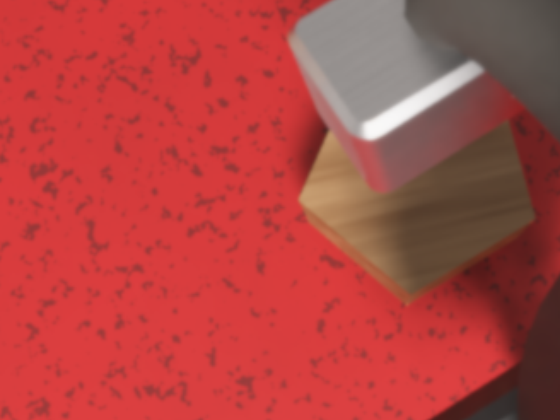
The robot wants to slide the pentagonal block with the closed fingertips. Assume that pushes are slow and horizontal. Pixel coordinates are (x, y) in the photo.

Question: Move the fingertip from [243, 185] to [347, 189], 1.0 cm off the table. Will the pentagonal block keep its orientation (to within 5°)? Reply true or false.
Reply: true
